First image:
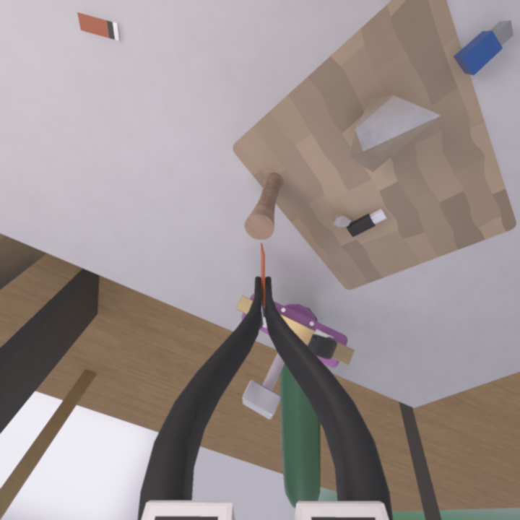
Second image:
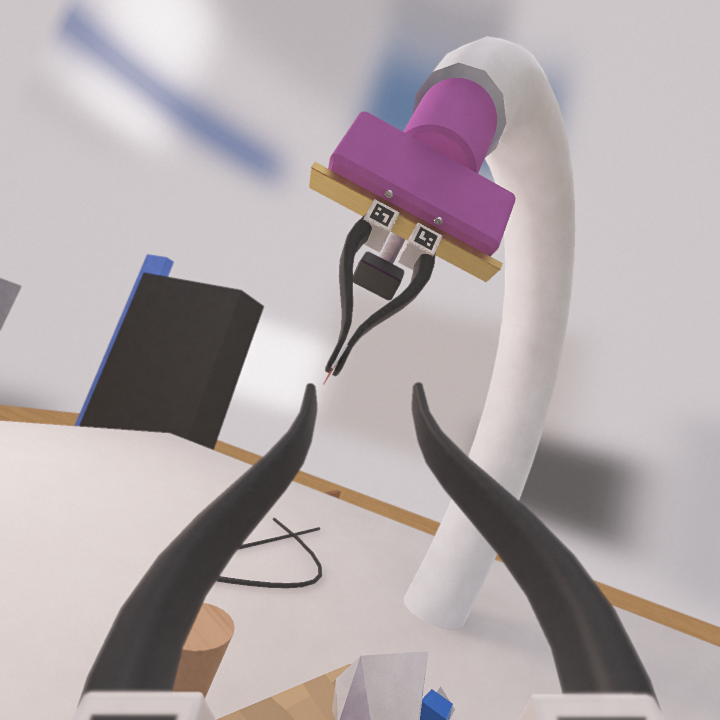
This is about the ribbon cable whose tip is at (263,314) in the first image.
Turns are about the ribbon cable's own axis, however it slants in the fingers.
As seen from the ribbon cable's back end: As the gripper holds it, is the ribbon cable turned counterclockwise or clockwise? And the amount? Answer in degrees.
counterclockwise, 5°

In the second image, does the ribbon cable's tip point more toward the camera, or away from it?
toward

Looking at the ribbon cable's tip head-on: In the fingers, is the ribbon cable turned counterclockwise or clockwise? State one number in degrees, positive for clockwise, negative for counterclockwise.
5
